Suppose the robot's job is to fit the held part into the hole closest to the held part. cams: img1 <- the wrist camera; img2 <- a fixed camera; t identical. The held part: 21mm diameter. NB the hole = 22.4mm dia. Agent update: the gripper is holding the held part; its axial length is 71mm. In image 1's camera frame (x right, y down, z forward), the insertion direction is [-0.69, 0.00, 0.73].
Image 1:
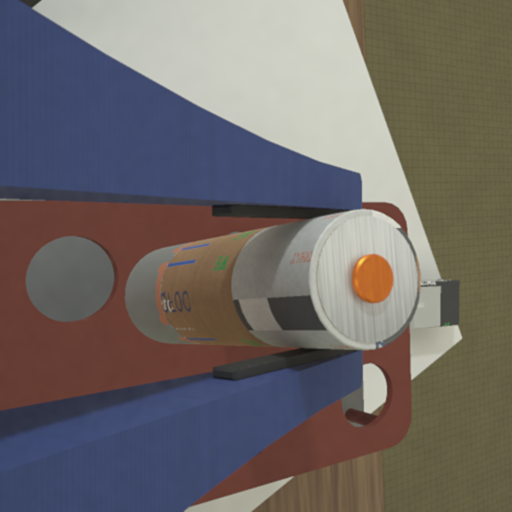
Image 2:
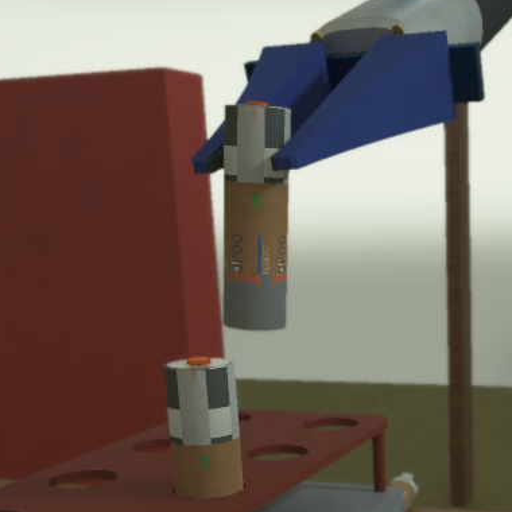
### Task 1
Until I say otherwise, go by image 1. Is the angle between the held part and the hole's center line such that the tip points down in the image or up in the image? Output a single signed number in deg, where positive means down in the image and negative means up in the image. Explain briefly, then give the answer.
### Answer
Tip at (173, 294)
50 mm back along its center line: (297, 284)
If it were straight, that would be at (298, 311)
The difference has a component of 26.6 px up in the image
At about 5.95 px/mm, that's 26.6 / 5.95 = 4.5 mm
Its tail end leans asin(4.5 / 50) = 5° that way, so its tip points down in the image
So: 5
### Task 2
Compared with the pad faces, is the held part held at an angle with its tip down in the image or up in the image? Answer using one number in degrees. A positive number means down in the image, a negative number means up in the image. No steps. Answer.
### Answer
5
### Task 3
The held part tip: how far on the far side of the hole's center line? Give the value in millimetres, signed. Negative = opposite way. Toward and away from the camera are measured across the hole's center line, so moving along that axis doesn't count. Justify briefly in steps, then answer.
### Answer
Image 1: tip at (173, 294), hole at (74, 279)
Image 2: tip at (254, 326), hole at (276, 452)
Let g be the gap along the axis, d the offset away from image 1's camera, and s the offset downward in image 1
s ≈ 0.6 mm
In image 1 it looks 19.8 mm out along the axis: 0.3 g + 0.96 d = 19.8
In image 2 it looks 43.0 mm out along the axis: 0.97 g - 0.18 d + 0.15 s = 43.0
Solving: g = 45.4 mm, d = 6.4 mm
So: 6.4
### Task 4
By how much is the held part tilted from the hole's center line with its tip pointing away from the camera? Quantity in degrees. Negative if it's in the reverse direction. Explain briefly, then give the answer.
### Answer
If it were straight, the held part would be seen about 24° from end-on
It's seen about 23° from end-on
Its tail end leans 24 - 23 = 1° towards the camera, so its tip points away from the camera
So: 1
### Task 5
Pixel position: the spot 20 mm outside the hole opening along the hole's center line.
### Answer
(101, 282)
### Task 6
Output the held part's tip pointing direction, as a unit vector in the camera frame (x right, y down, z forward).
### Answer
[-0.68, 0.09, 0.73]
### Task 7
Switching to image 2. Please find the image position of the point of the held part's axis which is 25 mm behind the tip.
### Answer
(255, 250)
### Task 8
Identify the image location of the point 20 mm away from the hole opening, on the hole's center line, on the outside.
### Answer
(273, 396)
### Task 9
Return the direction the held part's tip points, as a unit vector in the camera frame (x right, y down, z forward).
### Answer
[-0.06, 0.95, 0.30]
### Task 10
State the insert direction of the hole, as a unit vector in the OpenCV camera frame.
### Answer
[0.03, 0.96, 0.27]
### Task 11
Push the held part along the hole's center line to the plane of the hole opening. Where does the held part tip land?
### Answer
(263, 456)
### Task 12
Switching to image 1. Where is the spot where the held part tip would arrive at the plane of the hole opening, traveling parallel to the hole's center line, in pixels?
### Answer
(100, 285)
